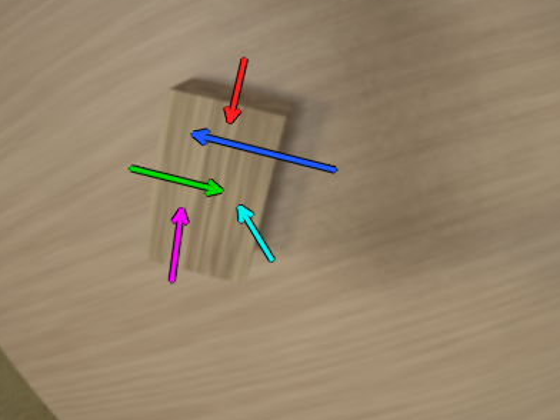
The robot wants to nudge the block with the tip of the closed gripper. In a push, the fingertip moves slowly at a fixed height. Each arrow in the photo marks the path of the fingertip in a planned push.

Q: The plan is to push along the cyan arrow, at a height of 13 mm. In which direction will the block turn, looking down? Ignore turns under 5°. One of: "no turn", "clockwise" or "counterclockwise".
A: clockwise
